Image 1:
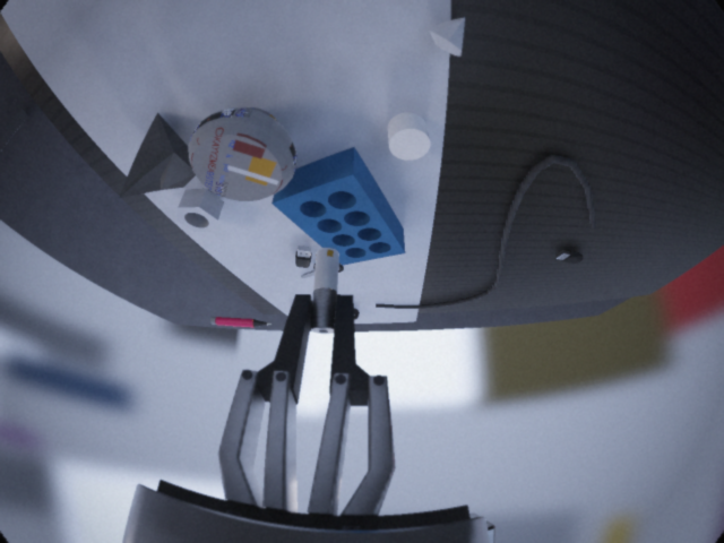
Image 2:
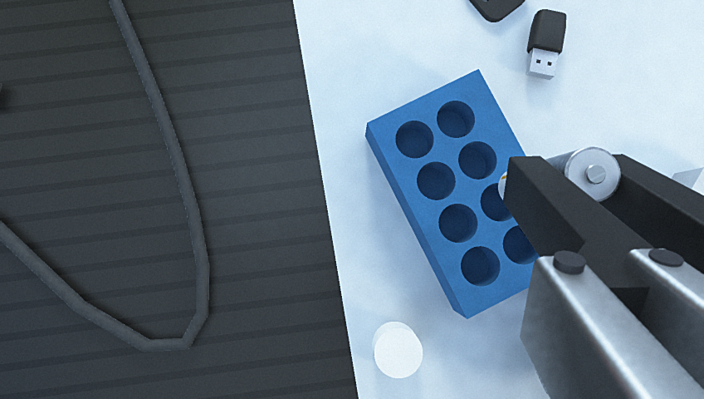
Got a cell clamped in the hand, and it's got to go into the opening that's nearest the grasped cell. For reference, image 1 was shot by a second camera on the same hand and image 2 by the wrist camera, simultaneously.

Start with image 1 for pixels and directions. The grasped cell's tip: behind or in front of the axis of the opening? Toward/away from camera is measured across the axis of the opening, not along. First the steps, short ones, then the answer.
Image 1: leading end at (327, 253), opening at (329, 226)
Image 2: leading end at (516, 187), opening at (499, 202)
Let g be the gap along the axis, d the offset away from image 1's camera, and s the offset to the right in image 1
s ≈ 0.4 mm
In image 1 it looks 16.9 mm out along the axis: 0.83 g + 0.56 d = 16.9
In image 2 it looks -3.7 mm across the axis (down is positive): -0.93 d - 0.35 s = -3.7
Solving: g = 17.8 mm, d = 3.8 mm
Answer: behind
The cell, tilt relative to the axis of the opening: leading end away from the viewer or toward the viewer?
away
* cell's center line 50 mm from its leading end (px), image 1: (323, 331)
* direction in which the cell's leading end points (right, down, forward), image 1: [-0.01, -0.88, 0.47]
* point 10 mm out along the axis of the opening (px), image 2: (509, 199)
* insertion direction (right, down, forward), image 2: [-0.01, 0.10, 1.00]
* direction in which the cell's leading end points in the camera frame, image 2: [0.01, 0.04, 1.00]
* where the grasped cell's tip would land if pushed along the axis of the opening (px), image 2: (499, 192)
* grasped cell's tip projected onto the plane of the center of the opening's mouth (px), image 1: (329, 229)
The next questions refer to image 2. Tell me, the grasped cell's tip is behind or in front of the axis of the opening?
behind
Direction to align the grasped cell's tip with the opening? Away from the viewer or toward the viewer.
toward
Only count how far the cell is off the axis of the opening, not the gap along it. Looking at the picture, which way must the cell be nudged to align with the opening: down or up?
Down
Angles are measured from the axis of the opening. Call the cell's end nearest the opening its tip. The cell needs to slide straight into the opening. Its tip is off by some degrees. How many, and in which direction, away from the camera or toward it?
2 degrees, away from the camera.
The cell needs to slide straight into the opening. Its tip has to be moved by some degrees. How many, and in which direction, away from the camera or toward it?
2 degrees, toward the camera.
